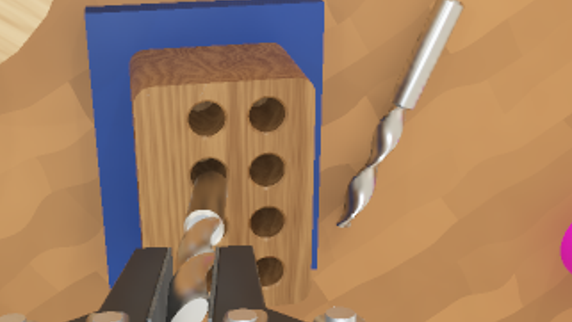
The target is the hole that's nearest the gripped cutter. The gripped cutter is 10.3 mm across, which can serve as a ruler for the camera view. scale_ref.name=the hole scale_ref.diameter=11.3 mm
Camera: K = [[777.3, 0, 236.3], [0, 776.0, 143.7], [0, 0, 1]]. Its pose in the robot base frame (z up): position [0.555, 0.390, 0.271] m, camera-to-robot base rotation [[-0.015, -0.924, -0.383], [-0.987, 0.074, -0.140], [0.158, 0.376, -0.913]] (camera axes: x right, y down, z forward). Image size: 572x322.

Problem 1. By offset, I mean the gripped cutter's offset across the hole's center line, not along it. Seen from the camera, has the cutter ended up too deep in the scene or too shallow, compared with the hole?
Too deep

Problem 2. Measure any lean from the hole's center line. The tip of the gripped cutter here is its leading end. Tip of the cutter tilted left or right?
Right

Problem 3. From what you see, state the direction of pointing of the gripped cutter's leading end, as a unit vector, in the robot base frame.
[-0.19, -0.16, -0.97]

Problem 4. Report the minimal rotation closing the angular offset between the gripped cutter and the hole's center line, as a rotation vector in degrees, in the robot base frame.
[9, -11, 0]

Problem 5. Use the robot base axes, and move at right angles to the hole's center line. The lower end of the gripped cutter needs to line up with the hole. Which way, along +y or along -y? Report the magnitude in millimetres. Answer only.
+y, 0.1 mm

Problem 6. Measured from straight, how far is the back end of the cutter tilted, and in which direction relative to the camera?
13°, toward the camera

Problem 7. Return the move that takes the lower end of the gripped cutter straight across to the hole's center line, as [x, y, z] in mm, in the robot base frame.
[1.8, 0.1, 0.0]
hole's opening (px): [208, 176]
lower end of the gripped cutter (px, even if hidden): [210, 186]
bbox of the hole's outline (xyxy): [190, 159, 226, 192]
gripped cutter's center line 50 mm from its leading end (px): [201, 238]
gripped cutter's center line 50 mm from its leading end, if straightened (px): [236, 271]
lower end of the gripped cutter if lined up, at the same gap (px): [210, 181]
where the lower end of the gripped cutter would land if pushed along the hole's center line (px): [209, 181]
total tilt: 14°
